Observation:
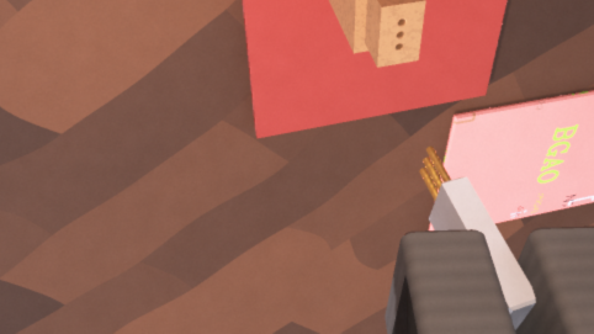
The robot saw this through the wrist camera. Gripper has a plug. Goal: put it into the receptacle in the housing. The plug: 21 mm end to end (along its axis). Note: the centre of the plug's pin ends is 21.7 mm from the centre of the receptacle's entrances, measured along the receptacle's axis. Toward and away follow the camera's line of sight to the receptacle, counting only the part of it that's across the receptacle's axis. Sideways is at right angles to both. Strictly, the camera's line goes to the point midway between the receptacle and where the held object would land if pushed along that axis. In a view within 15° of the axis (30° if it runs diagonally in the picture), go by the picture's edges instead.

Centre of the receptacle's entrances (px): (400, 35)
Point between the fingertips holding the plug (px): (489, 274)
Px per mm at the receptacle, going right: 6.1
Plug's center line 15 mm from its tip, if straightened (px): (477, 260)

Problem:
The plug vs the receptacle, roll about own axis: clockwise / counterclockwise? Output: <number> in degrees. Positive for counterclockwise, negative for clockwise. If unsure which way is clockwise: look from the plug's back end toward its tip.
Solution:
-2

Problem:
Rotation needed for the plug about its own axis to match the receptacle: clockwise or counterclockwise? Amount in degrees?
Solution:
2 deg counterclockwise

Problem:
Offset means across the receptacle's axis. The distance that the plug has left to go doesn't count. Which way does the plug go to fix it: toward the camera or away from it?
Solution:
Toward the camera, 1.9 mm.

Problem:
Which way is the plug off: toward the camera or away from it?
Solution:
Away from the camera, 1.9 mm.

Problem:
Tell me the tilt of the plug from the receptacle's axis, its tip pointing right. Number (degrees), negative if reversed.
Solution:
-1

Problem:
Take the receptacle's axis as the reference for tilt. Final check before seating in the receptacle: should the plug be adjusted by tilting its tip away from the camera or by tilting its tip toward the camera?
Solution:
It should be adjusted by tilting its tip 8° away from the camera.

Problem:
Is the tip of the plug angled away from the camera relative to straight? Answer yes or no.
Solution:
no

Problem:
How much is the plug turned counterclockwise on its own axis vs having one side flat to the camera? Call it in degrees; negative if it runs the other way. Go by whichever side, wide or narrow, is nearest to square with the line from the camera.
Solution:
-26
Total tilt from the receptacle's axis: 8 deg
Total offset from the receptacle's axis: 6.0 mm
